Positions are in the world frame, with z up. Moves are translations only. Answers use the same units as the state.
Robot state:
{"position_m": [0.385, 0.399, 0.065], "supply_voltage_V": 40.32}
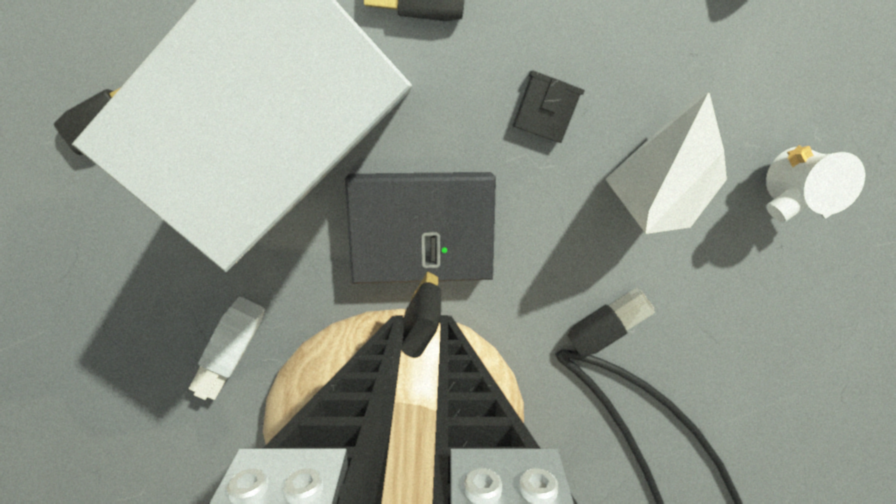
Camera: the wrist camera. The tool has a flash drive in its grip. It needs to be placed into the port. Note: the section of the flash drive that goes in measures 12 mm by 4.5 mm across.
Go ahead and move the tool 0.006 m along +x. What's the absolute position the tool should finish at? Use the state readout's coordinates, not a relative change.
[0.391, 0.399, 0.065]
